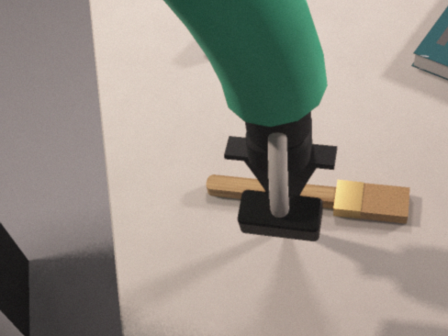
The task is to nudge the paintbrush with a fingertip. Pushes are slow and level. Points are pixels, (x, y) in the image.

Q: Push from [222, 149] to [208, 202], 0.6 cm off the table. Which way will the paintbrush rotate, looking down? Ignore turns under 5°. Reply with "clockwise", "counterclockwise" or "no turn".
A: counterclockwise
